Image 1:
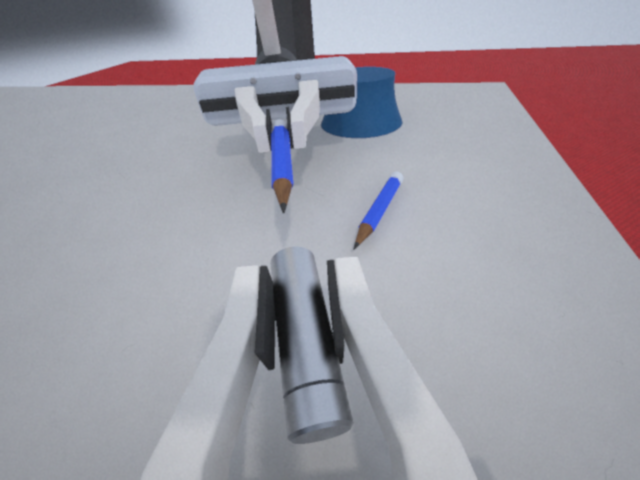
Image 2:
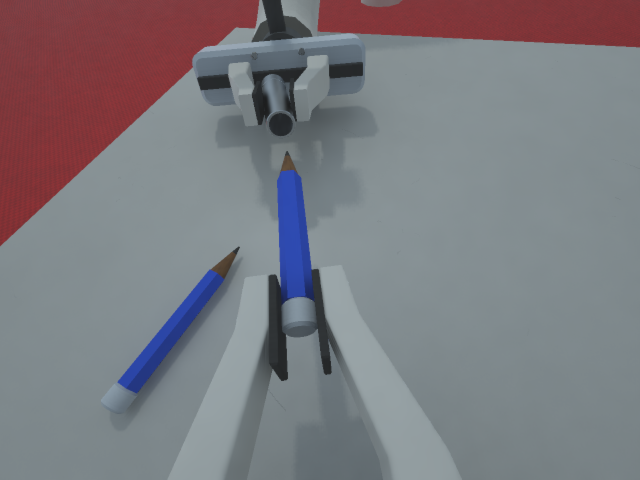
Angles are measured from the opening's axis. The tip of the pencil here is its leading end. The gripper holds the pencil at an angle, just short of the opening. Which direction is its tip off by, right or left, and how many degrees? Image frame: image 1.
Left, 4.2 degrees
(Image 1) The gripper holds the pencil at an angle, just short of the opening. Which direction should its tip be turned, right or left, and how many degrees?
Right, 4.2 degrees
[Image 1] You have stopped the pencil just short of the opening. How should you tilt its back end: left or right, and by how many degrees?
Left, 4.2°
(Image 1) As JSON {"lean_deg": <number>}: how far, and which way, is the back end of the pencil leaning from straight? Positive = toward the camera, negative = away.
{"lean_deg": -2.6}
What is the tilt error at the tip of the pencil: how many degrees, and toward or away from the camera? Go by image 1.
2.6° toward the camera
